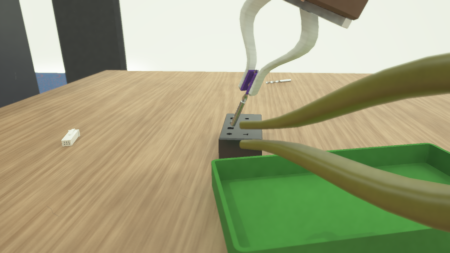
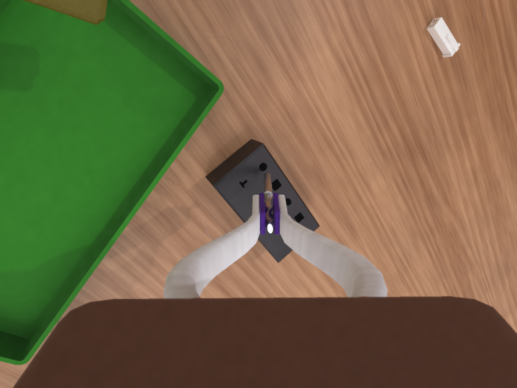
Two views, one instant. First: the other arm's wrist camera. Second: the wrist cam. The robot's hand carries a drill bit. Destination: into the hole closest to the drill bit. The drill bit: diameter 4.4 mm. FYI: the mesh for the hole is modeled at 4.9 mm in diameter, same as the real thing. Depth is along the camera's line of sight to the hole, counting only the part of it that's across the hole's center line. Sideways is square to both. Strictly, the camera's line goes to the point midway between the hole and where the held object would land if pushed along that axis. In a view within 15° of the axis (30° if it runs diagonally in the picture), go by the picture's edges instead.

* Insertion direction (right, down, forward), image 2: [-0.36, -0.29, 0.89]
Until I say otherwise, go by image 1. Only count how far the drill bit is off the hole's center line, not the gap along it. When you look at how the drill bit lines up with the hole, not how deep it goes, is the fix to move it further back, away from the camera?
No
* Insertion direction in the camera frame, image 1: [0.01, 0.94, 0.34]
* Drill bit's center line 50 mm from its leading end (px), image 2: [269, 225]
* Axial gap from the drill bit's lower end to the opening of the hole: 7 mm
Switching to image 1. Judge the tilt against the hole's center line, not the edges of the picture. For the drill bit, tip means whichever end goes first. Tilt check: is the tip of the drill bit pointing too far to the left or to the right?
left
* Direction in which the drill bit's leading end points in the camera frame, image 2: [0.00, -0.45, 0.90]
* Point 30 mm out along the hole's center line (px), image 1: [229, 99]
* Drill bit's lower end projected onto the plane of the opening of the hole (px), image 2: [262, 173]
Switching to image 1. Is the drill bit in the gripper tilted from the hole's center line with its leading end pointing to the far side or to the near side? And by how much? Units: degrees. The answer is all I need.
Far side, 7.2 degrees
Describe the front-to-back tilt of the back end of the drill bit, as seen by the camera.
Leaning toward the camera
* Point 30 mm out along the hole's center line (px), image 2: [286, 180]
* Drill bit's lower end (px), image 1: [232, 125]
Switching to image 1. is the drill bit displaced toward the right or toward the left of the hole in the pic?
toward the right
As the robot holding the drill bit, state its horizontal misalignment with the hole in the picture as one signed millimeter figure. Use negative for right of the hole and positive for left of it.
-3 mm
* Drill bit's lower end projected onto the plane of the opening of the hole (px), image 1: [232, 132]
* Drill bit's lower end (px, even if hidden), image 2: [266, 176]
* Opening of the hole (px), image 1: [229, 133]
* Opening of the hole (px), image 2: [263, 167]
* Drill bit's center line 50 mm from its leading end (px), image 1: [256, 72]
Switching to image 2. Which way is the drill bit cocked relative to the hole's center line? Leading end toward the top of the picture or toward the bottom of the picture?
Up
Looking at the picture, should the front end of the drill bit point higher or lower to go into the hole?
lower
